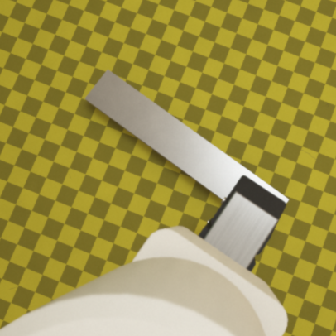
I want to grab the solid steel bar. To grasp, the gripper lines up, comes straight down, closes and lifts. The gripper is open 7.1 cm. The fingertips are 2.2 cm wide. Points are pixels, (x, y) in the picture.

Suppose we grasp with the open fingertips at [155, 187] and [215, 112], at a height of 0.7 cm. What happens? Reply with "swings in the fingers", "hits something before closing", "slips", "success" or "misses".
success
